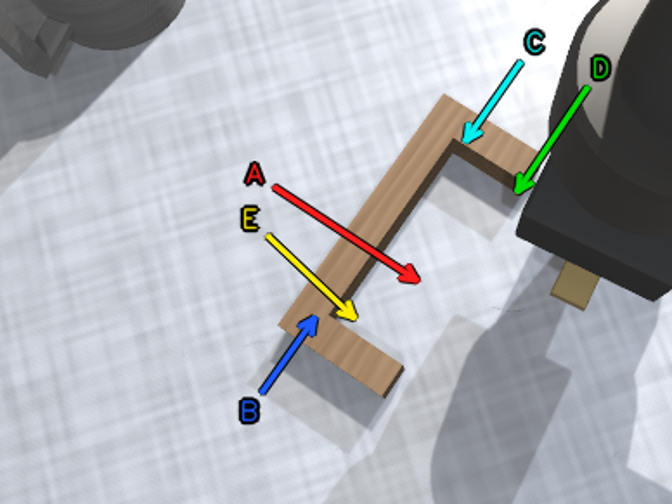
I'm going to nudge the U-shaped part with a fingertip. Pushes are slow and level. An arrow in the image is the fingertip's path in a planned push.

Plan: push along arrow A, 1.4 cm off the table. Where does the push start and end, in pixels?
From [275, 187] to [416, 279]

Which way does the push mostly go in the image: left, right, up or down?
right

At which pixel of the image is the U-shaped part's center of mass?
[398, 232]

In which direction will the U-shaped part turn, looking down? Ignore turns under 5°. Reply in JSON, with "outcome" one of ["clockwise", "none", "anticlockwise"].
{"outcome": "anticlockwise"}
